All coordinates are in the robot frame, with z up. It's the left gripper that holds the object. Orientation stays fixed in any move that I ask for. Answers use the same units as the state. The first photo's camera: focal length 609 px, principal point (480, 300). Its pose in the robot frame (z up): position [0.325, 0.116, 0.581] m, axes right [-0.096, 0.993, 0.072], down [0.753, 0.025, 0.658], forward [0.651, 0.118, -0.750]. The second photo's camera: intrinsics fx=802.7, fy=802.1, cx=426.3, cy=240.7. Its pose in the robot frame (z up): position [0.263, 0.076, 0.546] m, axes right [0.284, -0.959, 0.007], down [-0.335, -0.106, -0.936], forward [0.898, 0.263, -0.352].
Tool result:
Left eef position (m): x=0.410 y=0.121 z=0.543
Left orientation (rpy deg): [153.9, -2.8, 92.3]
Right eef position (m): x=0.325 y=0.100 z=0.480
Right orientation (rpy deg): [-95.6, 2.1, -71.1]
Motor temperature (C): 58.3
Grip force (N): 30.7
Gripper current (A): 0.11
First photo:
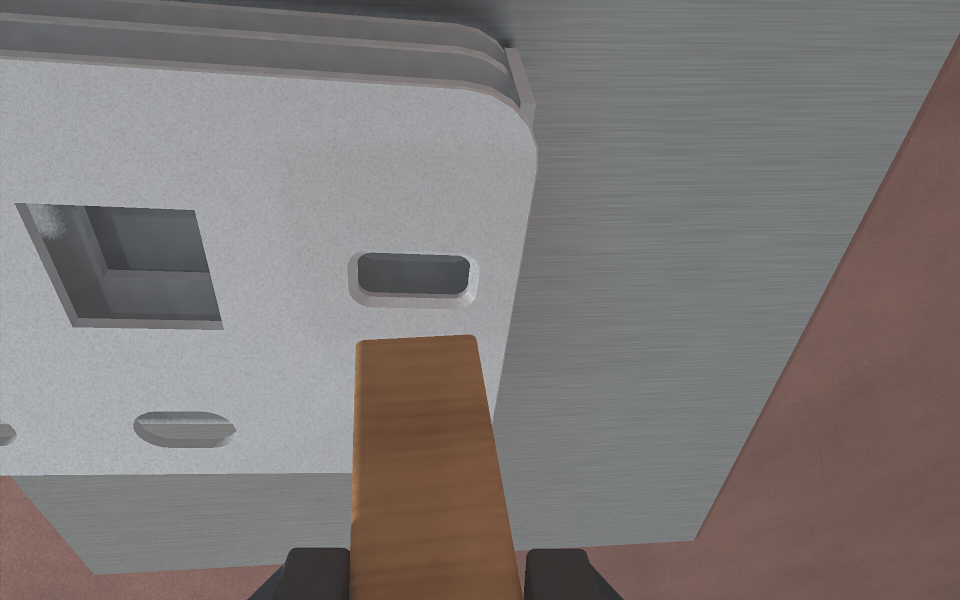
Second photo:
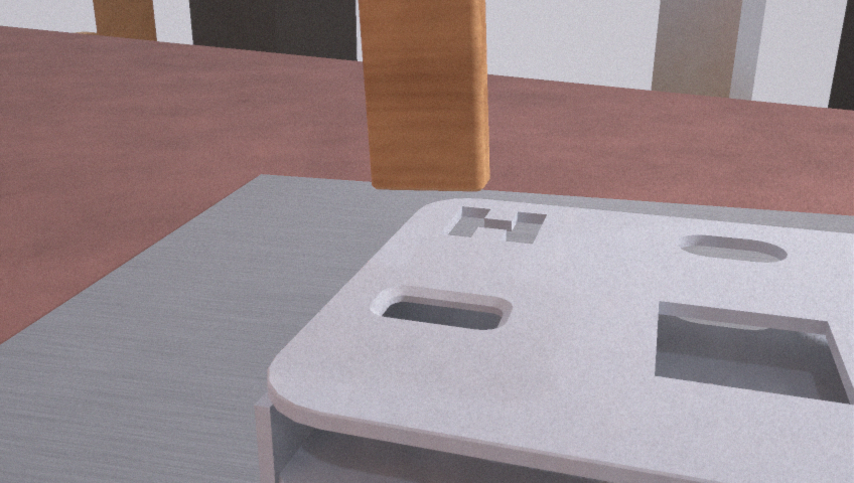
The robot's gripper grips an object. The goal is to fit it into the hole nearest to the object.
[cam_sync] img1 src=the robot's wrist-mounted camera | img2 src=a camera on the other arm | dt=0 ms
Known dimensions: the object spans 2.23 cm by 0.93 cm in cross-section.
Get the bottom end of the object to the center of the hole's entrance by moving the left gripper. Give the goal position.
x=0.416 y=0.120 z=0.514

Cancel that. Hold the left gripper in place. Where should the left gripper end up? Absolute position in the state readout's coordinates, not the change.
x=0.410 y=0.121 z=0.543
